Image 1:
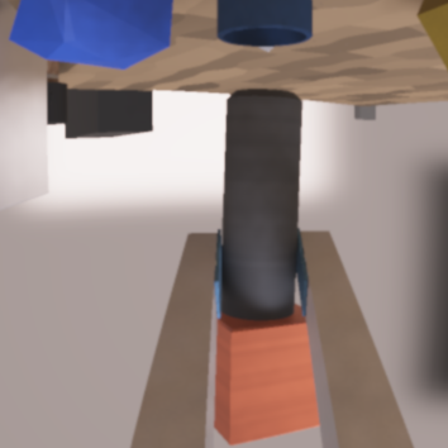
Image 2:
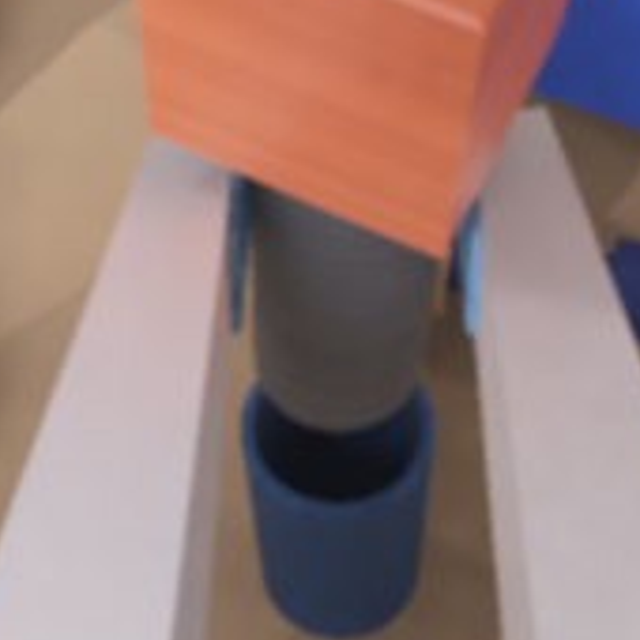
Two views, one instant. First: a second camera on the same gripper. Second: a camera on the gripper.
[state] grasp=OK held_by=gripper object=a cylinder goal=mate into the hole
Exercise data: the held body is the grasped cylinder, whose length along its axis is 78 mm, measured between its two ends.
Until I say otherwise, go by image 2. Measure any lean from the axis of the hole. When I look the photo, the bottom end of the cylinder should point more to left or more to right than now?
right

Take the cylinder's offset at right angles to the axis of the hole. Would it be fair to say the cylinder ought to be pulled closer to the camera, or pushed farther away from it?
pulled

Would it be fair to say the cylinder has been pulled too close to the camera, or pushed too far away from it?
pushed

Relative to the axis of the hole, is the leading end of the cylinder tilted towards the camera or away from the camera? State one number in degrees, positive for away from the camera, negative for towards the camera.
0
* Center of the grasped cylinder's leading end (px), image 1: (264, 92)
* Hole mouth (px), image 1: (264, 37)
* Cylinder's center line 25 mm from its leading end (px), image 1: (260, 203)
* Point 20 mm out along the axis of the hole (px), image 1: (265, 125)
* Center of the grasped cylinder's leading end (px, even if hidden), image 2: (337, 361)
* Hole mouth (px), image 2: (337, 425)
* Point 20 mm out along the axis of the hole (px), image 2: (336, 344)
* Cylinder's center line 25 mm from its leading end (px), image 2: (347, 241)
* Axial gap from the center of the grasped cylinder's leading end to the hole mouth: 12 mm
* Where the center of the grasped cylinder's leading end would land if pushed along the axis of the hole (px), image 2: (337, 410)
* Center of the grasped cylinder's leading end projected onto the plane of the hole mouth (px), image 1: (264, 39)
